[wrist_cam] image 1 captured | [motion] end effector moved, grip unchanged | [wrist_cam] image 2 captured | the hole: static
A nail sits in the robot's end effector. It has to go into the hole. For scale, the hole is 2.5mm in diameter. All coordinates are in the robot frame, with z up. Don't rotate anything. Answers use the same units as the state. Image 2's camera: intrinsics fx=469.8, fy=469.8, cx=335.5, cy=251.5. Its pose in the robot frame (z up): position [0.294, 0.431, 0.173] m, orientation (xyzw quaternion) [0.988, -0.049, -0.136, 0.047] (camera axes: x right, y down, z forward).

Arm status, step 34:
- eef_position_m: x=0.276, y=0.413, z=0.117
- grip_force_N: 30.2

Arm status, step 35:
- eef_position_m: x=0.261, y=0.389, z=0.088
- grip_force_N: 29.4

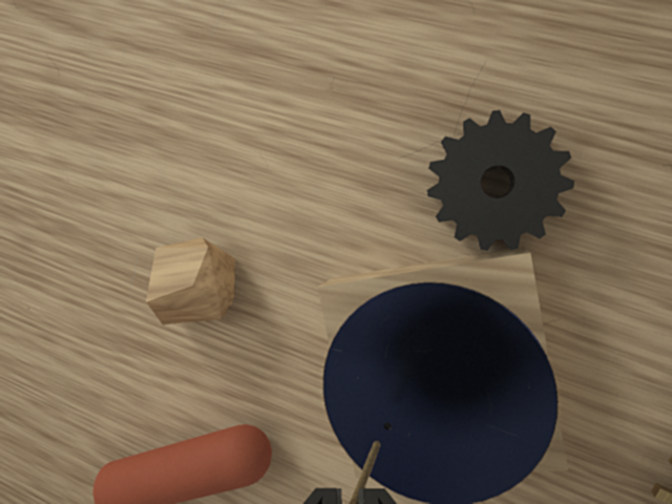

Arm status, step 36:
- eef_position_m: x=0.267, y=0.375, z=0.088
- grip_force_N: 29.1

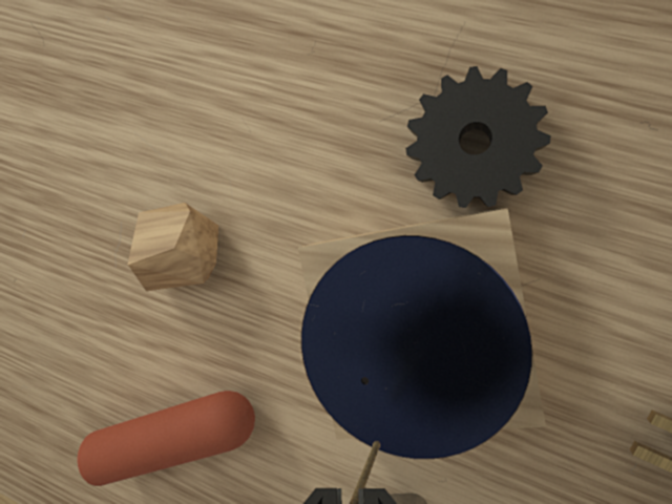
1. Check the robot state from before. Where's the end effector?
x=0.267, y=0.375, z=0.088
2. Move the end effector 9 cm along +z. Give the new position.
x=0.267, y=0.375, z=0.178
